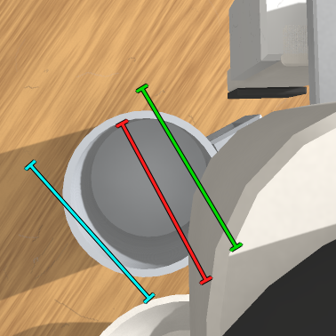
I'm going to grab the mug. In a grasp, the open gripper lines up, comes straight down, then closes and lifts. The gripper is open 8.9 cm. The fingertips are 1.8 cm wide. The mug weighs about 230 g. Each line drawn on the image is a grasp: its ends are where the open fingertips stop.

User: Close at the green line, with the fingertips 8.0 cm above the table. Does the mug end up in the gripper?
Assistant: Yes
